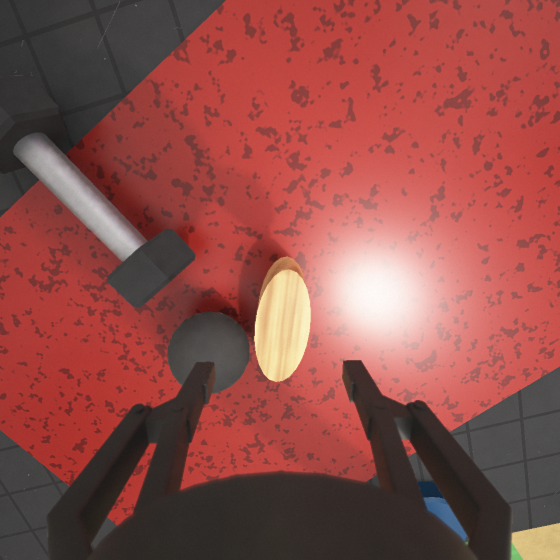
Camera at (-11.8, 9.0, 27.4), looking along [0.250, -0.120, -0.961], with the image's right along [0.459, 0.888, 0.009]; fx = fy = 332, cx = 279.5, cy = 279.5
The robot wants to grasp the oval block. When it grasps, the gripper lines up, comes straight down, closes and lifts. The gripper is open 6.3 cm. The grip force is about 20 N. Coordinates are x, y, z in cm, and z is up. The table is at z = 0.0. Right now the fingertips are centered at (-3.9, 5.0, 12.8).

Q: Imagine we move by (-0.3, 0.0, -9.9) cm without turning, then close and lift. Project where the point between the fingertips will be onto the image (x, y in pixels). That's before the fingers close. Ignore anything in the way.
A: (276, 298)

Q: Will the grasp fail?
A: No

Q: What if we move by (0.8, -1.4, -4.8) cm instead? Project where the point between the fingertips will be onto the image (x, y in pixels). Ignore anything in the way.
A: (265, 348)

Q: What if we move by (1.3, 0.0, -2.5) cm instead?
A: (288, 364)
